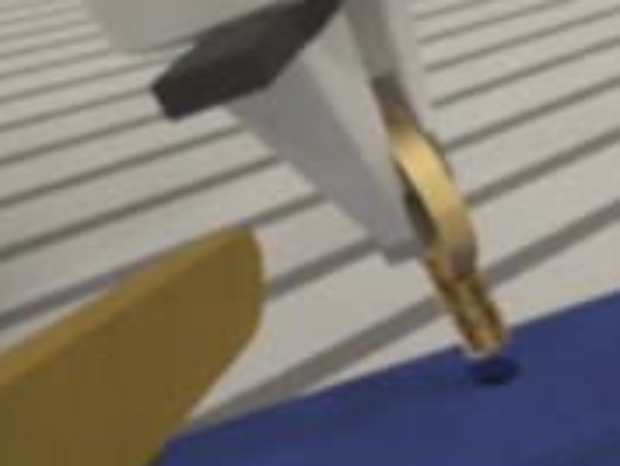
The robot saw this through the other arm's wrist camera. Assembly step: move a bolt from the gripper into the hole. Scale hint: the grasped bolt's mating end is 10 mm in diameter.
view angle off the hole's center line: 58.9°
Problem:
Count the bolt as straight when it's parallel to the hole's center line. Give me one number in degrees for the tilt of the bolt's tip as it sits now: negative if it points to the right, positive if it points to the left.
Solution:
-18.6°
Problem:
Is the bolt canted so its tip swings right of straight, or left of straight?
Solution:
Right
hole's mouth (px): x=493, y=371
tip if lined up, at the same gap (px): x=490, y=333
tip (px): x=488, y=342
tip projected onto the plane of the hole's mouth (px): x=491, y=379
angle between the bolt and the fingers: 0.0°
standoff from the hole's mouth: 9 mm
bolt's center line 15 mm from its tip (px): x=457, y=281
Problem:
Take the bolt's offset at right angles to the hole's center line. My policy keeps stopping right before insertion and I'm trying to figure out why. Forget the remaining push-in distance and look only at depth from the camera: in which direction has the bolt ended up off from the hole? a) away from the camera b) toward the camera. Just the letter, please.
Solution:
b
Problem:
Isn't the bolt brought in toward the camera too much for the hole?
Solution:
Yes
